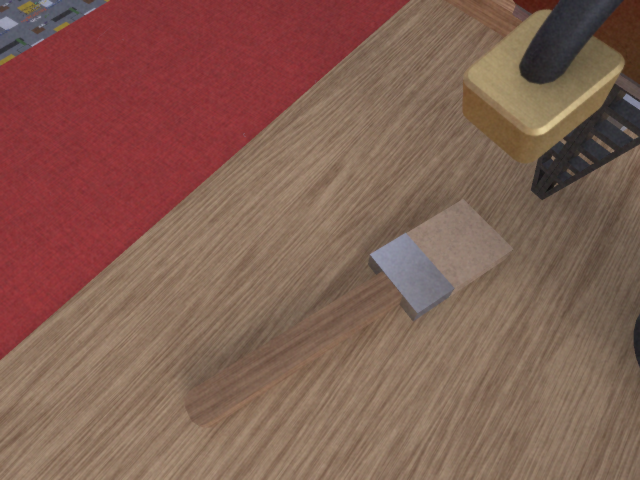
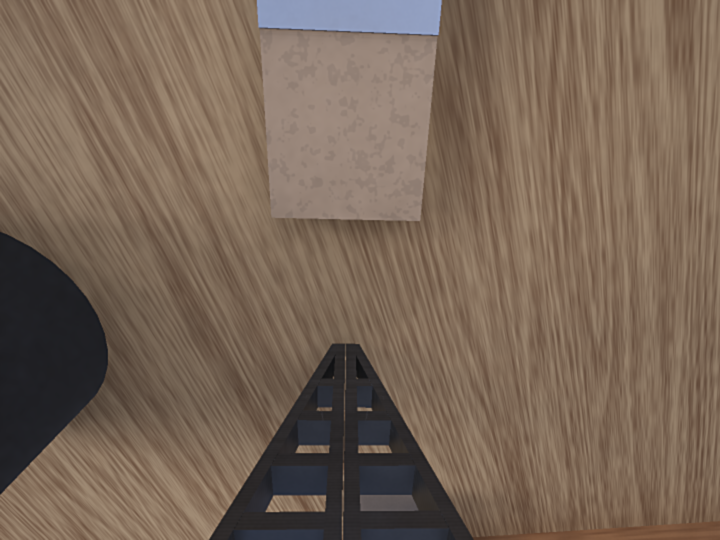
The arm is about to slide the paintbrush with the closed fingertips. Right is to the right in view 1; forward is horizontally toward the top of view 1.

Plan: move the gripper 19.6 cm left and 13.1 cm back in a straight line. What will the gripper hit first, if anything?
The paintbrush
